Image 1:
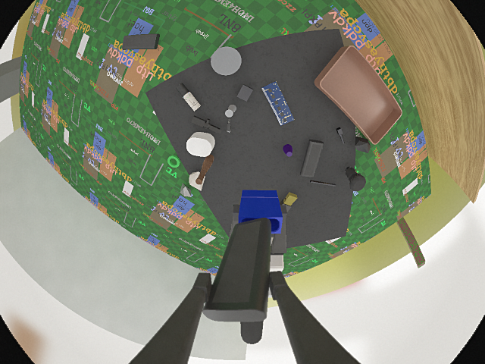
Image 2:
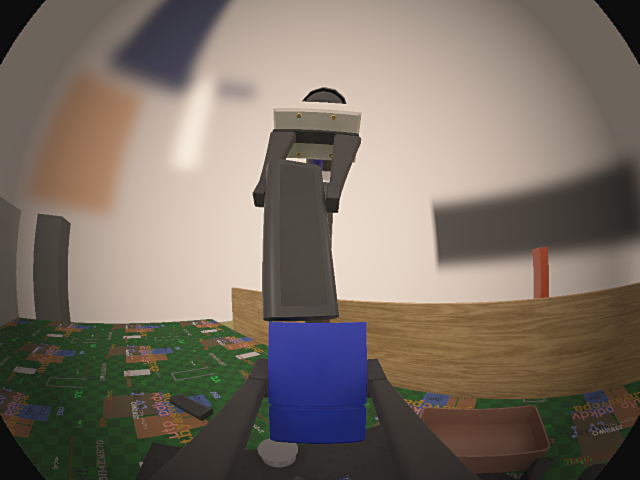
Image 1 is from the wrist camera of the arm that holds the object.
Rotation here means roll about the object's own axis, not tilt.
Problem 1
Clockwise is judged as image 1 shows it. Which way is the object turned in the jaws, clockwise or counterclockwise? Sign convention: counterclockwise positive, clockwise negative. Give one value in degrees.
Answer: 19
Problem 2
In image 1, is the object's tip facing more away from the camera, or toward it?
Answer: Away
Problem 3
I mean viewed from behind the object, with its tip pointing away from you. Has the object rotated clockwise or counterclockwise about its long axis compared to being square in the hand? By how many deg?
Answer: Counterclockwise, 19°
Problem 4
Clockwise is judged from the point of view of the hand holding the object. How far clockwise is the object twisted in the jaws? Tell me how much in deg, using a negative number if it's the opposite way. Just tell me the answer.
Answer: -19
